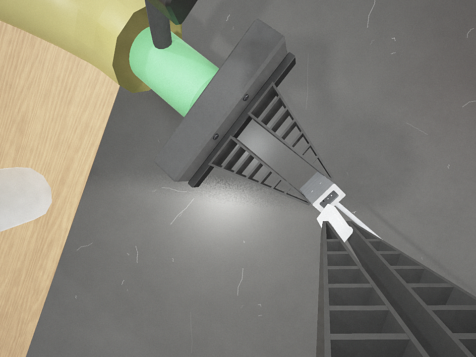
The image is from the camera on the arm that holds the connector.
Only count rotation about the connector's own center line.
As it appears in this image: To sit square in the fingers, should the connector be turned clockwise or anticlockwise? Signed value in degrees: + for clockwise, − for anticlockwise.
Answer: -27
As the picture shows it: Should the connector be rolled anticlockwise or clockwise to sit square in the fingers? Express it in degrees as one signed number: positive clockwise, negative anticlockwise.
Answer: -27
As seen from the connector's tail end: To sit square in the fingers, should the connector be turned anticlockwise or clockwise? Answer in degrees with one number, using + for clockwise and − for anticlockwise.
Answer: -27
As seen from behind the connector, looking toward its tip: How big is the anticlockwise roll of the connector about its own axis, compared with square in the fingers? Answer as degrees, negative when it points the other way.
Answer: -27
